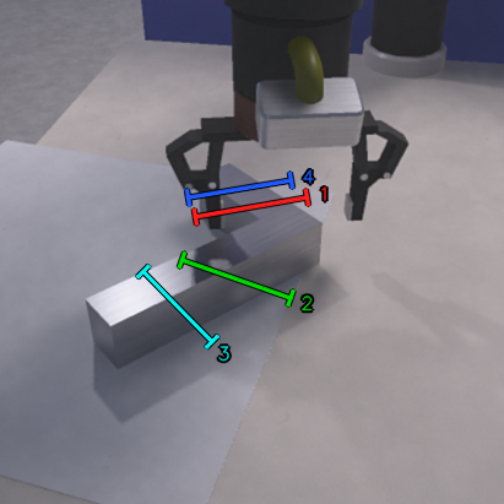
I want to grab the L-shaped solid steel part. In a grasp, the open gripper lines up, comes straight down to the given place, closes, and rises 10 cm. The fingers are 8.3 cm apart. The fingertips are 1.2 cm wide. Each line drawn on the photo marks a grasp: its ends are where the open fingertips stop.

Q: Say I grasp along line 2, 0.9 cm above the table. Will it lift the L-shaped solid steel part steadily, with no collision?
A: No.
